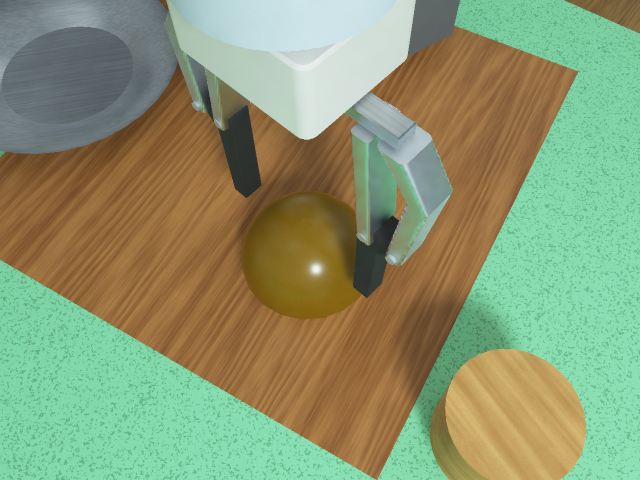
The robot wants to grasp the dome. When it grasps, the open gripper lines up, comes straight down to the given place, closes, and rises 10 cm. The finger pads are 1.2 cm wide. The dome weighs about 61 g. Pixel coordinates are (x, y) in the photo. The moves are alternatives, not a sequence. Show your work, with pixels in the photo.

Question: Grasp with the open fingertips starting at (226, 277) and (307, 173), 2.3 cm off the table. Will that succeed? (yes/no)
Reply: Way in: clear.
The fingers overlap it by 1.0 cm from their tips.
They meet a corner or a slope.
That's too steep for friction to hold.
Answer: no

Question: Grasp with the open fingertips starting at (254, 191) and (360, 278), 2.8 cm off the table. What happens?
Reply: Way in: clear.
The fingers overlap it by 0.9 cm from their tips.
They meet a corner or a slope.
That's too steep for friction to hold.
Answer: It slips out of the fingers as they lift.
